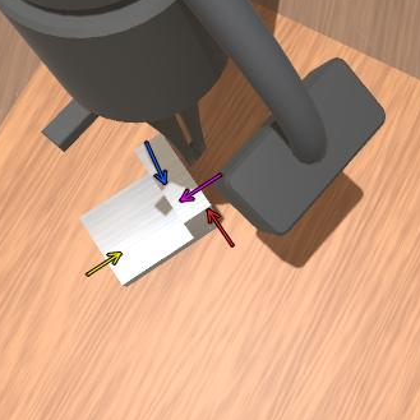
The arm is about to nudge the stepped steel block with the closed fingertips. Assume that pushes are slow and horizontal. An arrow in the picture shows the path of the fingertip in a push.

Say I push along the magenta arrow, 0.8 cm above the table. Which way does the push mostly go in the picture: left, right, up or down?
left

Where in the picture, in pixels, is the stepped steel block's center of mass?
[163, 205]

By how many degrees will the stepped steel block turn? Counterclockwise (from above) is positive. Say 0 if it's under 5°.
0
